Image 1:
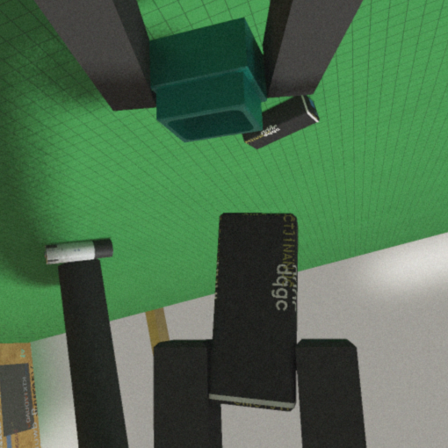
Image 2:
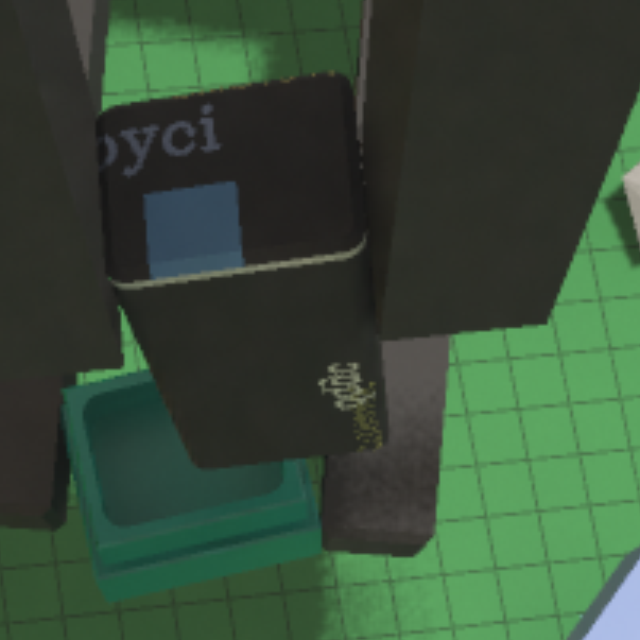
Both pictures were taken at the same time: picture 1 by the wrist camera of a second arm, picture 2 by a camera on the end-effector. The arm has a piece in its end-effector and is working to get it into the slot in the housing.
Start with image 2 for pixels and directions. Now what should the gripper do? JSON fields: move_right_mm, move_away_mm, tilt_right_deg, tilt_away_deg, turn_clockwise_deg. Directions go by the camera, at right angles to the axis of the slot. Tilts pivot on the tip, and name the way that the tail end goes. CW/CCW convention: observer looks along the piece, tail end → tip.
{"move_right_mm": -11.4, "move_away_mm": 4.1, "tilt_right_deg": 4, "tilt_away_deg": -4, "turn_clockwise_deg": -8}

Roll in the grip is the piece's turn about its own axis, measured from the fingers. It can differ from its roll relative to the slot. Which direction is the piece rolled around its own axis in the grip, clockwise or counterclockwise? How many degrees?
0°
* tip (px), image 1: (259, 219)
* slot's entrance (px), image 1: (211, 126)
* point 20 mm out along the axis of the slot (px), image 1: (213, 196)
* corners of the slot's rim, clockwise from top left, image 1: (164, 122), (240, 108), (255, 129), (186, 140)
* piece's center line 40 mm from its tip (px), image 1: (254, 378)
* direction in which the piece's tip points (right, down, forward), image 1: [0.08, -0.96, 0.28]
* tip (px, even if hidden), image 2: (284, 392)
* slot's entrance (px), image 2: (182, 443)
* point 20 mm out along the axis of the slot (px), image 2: (170, 390)
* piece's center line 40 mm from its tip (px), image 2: (235, 207)
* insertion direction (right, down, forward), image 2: [0.11, 0.12, 0.99]
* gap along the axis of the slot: 26.4 mm
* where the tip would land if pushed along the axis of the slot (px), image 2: (286, 463)
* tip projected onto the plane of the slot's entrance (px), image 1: (254, 126)
